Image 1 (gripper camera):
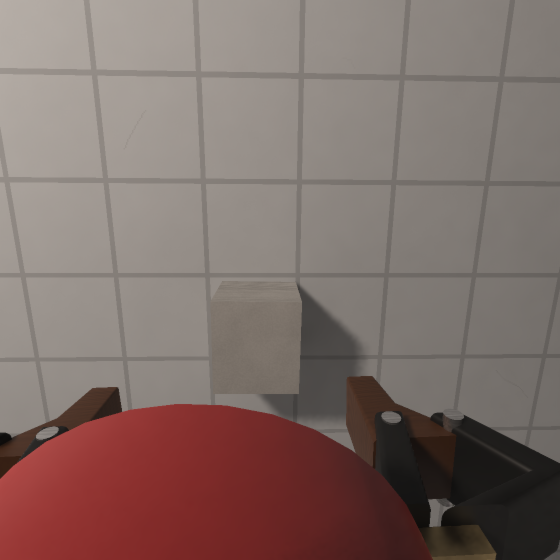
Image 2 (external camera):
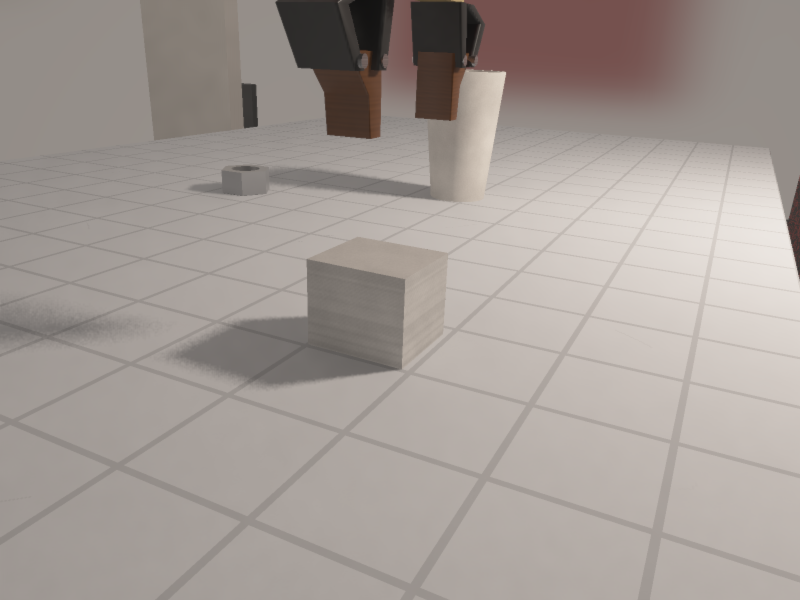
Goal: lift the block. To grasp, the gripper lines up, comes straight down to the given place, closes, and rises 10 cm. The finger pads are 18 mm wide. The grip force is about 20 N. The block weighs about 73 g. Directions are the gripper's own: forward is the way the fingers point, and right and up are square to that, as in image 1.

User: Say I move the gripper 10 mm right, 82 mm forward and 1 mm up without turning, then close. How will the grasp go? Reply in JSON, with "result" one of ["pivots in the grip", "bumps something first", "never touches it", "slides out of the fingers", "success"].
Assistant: {"result": "success"}
